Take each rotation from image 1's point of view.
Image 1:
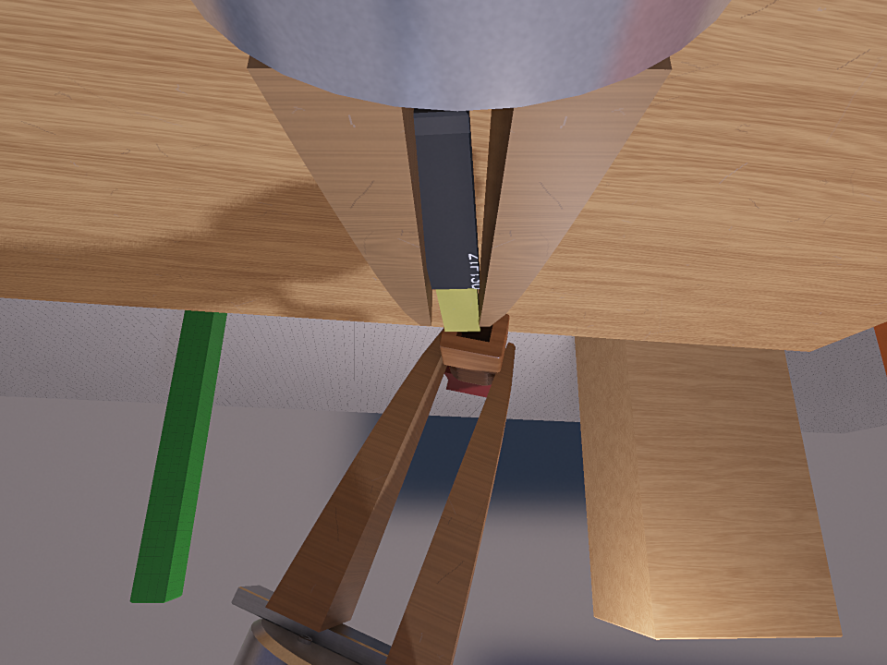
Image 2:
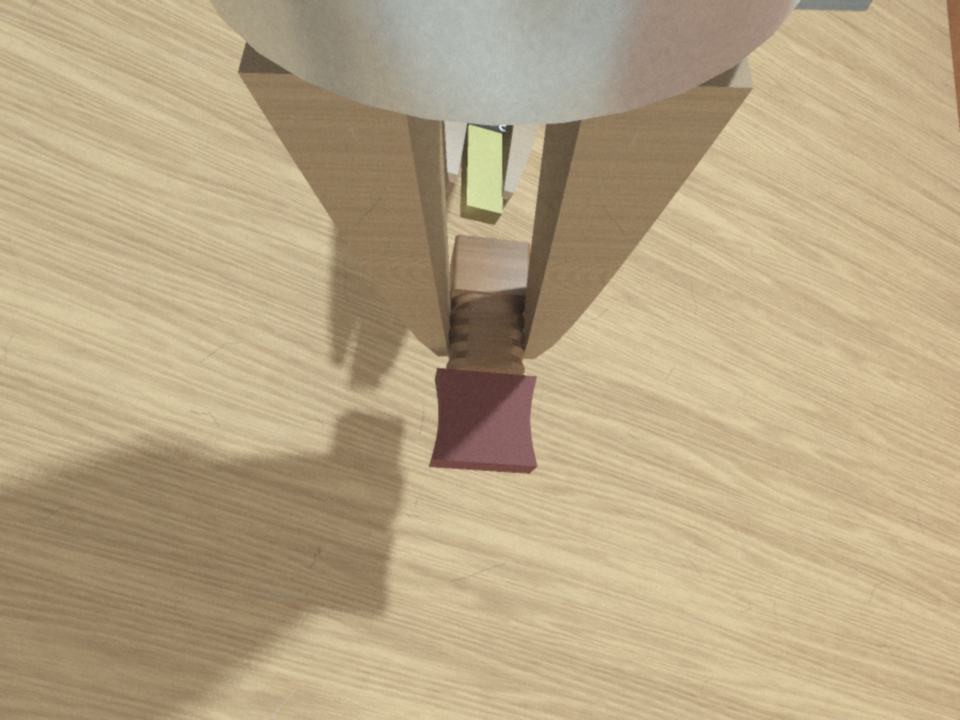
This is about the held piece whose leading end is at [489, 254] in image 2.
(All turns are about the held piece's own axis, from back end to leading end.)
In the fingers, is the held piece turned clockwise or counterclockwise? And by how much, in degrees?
counterclockwise, 8°

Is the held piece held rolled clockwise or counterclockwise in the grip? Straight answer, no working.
counterclockwise
